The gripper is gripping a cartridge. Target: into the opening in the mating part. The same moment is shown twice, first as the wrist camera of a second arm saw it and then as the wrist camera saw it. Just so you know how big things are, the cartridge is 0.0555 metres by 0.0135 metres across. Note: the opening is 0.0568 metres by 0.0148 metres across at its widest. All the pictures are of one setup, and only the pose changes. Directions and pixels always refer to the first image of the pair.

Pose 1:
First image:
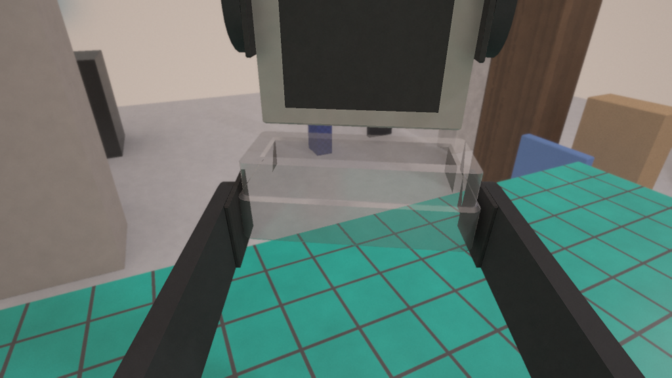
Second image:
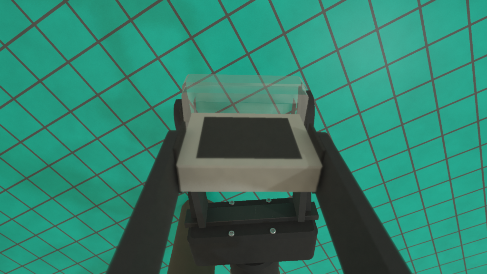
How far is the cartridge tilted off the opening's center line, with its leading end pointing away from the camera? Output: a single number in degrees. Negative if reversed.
0
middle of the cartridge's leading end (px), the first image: [360, 119]
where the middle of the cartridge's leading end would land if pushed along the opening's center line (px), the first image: [359, 149]

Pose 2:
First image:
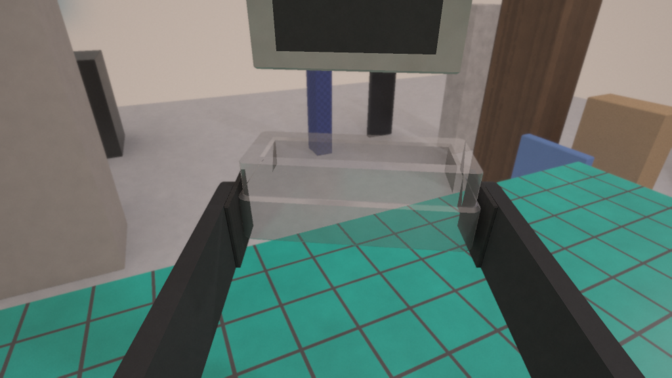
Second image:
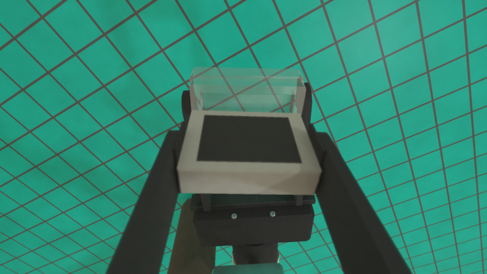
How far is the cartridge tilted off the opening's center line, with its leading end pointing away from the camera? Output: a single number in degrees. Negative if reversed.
+2
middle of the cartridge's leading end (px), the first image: [355, 66]
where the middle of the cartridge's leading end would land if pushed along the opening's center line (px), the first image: [353, 145]

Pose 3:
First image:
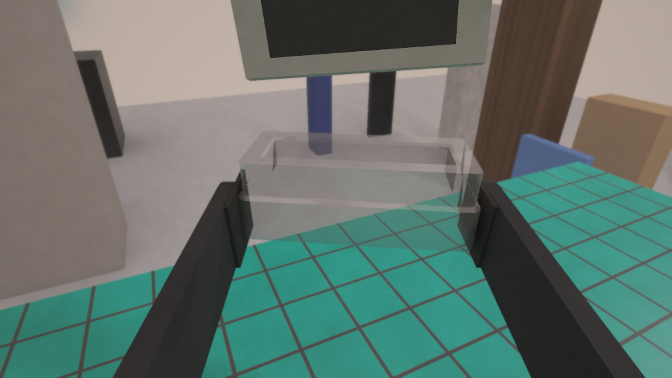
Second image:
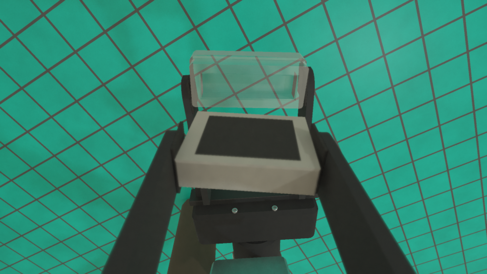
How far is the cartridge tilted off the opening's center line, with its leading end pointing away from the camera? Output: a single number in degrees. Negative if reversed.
0
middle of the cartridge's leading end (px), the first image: [362, 68]
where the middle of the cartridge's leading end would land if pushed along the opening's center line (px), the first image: [358, 164]
